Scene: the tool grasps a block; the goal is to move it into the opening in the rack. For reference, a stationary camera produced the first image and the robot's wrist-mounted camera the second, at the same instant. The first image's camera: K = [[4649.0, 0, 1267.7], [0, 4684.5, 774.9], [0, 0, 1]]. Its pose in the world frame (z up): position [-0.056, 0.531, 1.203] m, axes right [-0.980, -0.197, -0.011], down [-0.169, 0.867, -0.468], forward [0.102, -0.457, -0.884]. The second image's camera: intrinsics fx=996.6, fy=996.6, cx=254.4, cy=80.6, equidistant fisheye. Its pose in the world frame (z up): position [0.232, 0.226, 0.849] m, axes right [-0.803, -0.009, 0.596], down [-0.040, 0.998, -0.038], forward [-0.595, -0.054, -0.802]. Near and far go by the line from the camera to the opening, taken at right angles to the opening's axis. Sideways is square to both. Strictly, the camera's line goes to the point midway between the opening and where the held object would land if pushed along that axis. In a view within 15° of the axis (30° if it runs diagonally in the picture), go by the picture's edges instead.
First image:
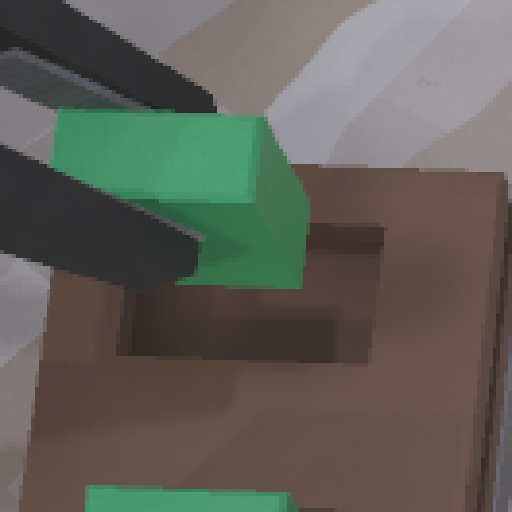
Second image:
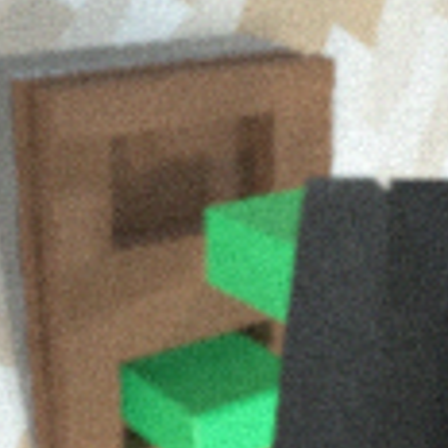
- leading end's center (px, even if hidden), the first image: (208, 245)
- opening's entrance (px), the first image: (251, 290)
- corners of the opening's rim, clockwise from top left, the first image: (134, 215), (385, 225), (369, 365), (115, 355)
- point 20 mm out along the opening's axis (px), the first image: (213, 225)
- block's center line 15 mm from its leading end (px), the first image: (178, 194)
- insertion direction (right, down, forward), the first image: [0.02, 0.30, 0.95]
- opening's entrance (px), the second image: (196, 180)
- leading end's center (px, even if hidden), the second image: (270, 228)
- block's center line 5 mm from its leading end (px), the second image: (291, 236)
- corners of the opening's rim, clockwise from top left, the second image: (109, 137), (274, 111), (272, 216), (113, 253)
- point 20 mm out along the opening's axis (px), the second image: (271, 209)
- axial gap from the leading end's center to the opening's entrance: 20.3 mm
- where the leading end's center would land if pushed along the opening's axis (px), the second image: (195, 196)
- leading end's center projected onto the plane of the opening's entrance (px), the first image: (246, 310)

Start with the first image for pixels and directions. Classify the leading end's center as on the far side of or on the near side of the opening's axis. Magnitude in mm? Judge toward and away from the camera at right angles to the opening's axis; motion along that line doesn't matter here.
2.1 mm to the near side

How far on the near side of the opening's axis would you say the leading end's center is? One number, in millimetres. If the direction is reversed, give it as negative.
2.1
